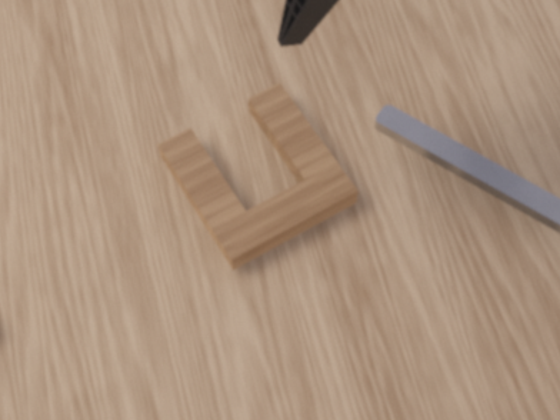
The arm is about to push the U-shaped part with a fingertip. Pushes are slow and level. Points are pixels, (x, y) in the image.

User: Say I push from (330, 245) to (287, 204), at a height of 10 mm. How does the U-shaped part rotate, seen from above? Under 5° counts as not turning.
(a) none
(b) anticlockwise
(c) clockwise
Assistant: a
